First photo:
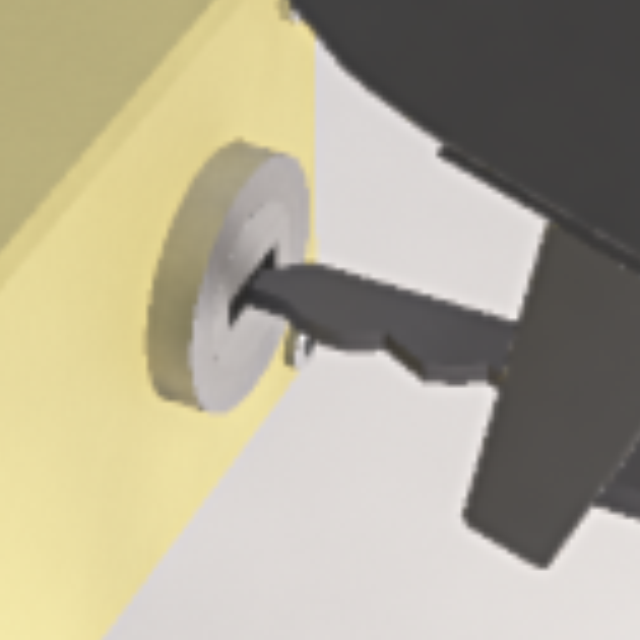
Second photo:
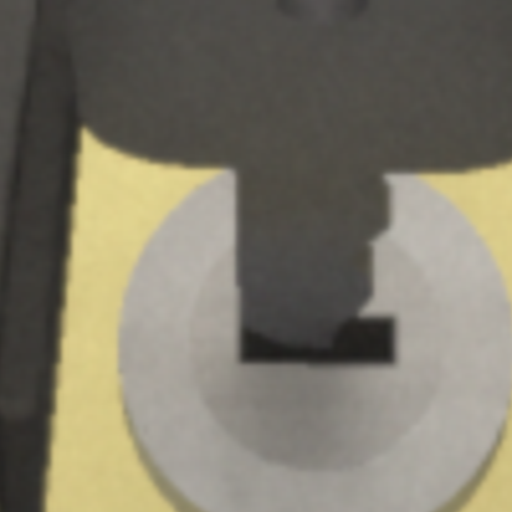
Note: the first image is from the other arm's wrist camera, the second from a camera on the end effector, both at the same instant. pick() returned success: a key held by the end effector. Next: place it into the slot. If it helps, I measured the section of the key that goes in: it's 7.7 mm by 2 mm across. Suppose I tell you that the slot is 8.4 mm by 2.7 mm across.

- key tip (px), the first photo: (256, 288)
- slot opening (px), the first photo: (252, 285)
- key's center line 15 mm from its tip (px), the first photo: (429, 340)
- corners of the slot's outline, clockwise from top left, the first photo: (275, 241), (275, 268), (228, 329), (227, 302)
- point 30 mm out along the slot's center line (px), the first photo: (605, 390)
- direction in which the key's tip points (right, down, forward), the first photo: [-0.90, -0.29, 0.33]
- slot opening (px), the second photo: (316, 339)
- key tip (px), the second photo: (310, 328)
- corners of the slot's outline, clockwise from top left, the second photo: (238, 312), (396, 315), (396, 367), (237, 363)
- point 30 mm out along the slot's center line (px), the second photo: (326, 95)
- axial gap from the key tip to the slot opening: 0.1 mm
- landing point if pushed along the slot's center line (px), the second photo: (310, 329)
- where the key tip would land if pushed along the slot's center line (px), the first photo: (254, 288)
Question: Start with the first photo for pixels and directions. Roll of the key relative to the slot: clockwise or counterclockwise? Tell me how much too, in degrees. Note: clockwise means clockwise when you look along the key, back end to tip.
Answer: 0 degrees
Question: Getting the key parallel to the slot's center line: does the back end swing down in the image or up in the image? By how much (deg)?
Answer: 0 degrees
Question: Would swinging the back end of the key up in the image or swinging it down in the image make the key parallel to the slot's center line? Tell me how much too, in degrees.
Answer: 0 degrees
